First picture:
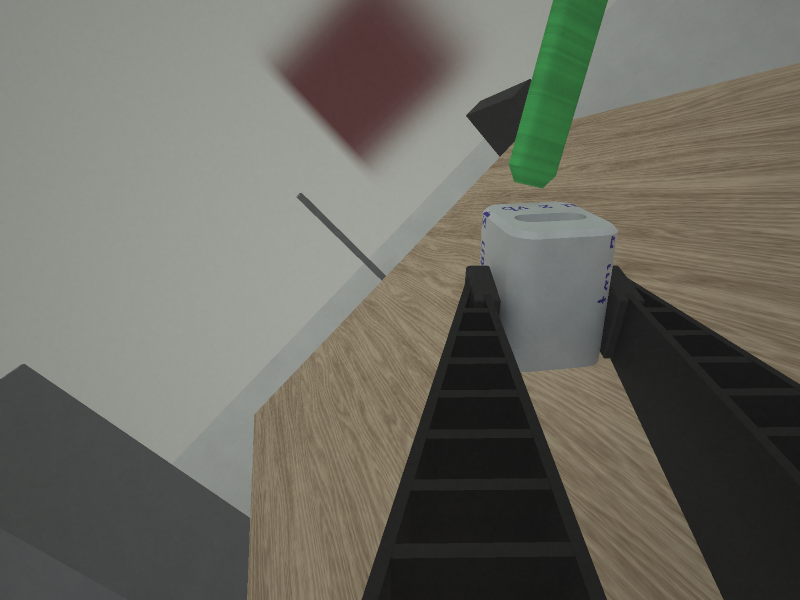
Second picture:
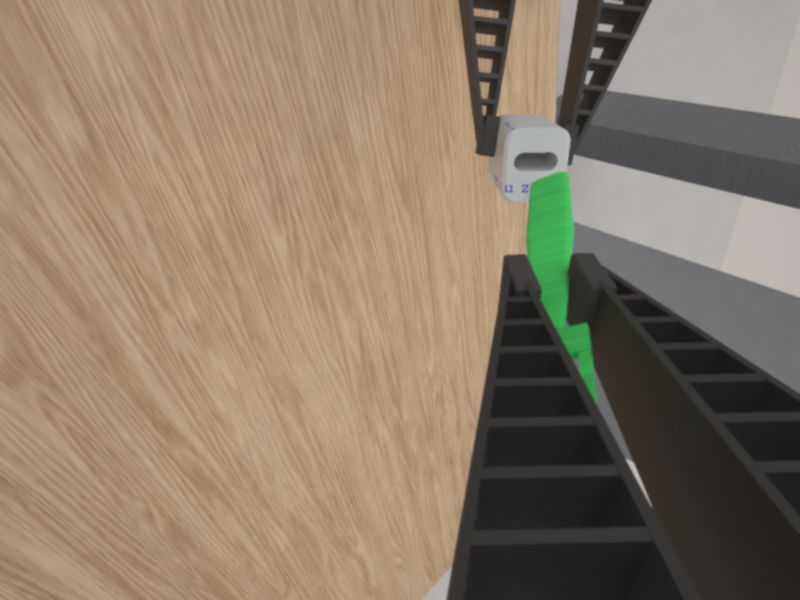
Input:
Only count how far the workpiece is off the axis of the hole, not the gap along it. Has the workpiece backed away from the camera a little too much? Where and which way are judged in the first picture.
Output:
Yes
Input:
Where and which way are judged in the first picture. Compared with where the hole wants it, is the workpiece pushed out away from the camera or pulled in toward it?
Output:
Pushed out
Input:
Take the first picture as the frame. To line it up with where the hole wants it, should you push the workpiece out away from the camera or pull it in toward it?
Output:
Pull in
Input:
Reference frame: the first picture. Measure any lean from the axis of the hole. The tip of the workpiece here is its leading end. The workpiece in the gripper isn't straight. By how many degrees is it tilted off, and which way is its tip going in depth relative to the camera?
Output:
10°, tip toward the camera
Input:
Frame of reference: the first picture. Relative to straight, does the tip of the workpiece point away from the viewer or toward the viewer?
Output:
toward
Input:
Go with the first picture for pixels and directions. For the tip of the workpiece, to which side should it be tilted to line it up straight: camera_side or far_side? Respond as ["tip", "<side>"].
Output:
["tip", "far_side"]
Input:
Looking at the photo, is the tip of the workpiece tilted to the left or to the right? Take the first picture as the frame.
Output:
To the left.
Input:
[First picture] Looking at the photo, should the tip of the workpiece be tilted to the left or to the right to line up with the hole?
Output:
To the right.
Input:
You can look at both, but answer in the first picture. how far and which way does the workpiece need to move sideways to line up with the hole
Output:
6.3 mm right
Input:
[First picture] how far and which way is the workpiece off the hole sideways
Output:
6.3 mm left
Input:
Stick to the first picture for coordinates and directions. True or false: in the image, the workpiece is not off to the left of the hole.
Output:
False
